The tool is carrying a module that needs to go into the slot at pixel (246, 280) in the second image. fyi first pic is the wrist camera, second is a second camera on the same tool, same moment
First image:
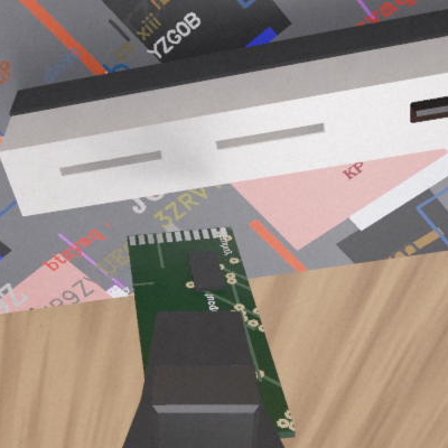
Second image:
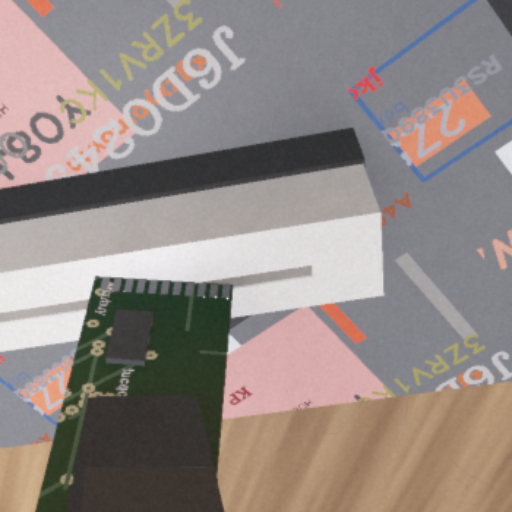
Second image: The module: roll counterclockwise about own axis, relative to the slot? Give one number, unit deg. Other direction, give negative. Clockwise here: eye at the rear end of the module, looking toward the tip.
-10

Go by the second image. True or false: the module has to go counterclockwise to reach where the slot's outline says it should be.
True.

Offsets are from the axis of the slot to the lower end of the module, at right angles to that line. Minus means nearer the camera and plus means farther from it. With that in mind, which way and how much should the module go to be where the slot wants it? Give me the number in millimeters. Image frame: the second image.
+11.5 mm

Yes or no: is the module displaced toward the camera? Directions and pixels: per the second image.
Yes

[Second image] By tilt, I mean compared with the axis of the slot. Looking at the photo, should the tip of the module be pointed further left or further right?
It should be pointed further left.

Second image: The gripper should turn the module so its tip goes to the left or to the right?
So the tip goes to the left.

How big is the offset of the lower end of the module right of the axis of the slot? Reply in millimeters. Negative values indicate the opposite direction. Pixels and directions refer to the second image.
-14.3
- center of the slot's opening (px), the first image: (110, 164)
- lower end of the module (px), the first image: (179, 233)
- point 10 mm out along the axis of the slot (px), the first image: (106, 188)
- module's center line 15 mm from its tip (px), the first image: (188, 274)
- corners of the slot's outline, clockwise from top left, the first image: (59, 168), (160, 151), (162, 159), (61, 176)
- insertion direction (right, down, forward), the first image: [0.04, -0.63, 0.77]
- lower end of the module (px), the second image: (163, 283)
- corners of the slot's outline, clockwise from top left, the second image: (181, 286), (311, 266), (312, 275), (183, 295)
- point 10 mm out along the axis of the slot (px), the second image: (251, 314)
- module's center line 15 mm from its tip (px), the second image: (153, 340)
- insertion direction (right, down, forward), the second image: [0.04, -0.63, 0.77]
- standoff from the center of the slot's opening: 13.9 mm
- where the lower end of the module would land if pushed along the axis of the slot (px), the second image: (161, 237)
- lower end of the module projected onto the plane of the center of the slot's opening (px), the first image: (179, 198)

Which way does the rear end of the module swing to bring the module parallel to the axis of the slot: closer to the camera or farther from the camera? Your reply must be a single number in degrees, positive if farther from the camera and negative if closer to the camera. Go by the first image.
2
